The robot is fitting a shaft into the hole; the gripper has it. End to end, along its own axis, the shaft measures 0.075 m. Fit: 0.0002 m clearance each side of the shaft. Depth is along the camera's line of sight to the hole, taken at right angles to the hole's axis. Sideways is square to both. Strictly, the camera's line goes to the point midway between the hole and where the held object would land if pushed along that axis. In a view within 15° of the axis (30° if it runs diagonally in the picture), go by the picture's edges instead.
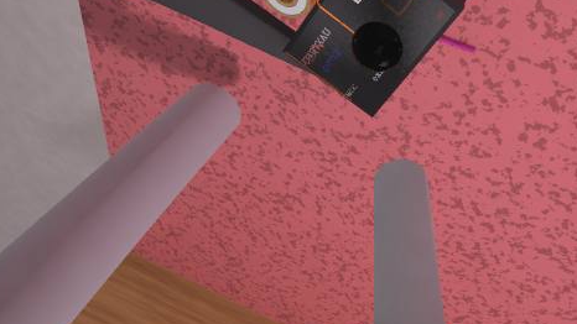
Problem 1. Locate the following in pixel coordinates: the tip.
(400, 180)
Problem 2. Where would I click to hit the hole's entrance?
(376, 47)
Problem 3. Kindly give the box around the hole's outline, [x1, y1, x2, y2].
[351, 21, 402, 71]
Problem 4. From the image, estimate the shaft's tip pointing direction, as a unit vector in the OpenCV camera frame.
[-0.07, -0.57, 0.82]
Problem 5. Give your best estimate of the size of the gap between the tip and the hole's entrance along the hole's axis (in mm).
21.2 mm
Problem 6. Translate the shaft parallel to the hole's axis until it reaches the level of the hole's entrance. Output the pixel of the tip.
(410, 142)
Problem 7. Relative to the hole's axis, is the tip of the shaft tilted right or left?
Left
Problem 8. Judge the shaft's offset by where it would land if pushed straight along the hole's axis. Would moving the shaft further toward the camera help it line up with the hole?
Yes
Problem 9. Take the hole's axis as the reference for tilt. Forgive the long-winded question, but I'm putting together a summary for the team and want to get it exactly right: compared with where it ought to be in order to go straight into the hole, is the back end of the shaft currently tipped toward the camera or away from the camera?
Away
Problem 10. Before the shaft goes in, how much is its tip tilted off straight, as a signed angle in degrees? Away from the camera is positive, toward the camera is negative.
-4.6°
